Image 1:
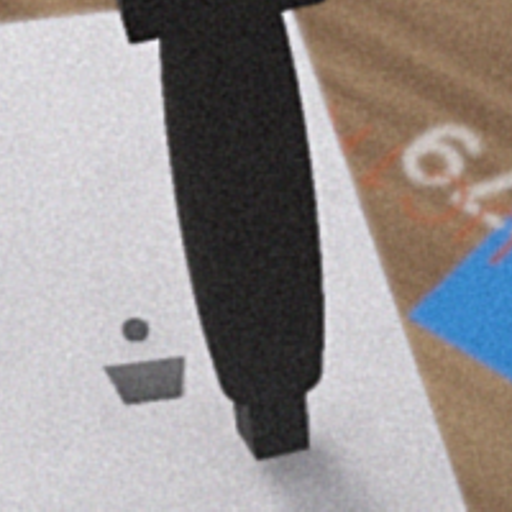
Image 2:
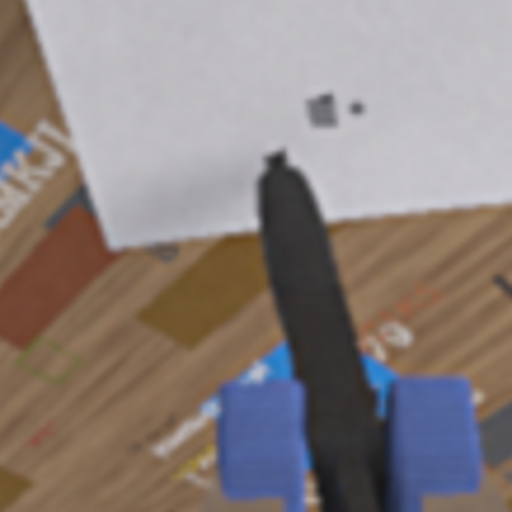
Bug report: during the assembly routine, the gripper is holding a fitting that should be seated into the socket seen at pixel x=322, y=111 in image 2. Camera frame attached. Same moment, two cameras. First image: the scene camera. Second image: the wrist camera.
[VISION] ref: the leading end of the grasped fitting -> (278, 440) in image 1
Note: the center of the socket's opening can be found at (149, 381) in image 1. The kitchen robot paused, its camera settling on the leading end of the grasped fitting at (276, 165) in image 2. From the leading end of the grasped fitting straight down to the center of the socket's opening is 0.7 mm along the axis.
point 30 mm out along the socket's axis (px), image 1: (173, 84)
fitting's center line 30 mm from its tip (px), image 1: (234, 115)
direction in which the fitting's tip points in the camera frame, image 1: [0.12, 0.79, 0.60]
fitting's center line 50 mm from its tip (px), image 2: (330, 390)
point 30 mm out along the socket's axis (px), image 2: (332, 259)
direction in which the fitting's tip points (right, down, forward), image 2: [-0.11, -0.70, 0.70]
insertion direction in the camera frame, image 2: [-0.01, -0.81, 0.58]
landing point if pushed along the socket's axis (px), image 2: (276, 162)
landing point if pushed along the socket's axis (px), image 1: (277, 446)

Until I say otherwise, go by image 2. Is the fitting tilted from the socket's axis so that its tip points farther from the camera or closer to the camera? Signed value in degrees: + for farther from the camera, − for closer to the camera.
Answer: 9

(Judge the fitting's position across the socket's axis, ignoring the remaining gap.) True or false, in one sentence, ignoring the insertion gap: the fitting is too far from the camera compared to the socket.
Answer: True, it is too far from the camera.

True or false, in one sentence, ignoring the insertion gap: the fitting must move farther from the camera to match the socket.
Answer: False, it must not move farther from the camera.

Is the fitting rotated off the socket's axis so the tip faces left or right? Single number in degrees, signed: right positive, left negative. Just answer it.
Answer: -6

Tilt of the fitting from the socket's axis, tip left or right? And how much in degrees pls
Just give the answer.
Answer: left, 6°
